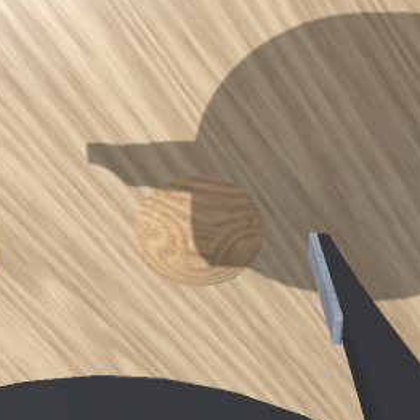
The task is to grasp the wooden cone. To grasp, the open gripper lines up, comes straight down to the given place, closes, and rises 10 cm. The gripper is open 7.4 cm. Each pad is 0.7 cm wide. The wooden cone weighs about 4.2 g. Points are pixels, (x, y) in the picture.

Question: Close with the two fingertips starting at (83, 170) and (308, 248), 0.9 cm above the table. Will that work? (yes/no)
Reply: no
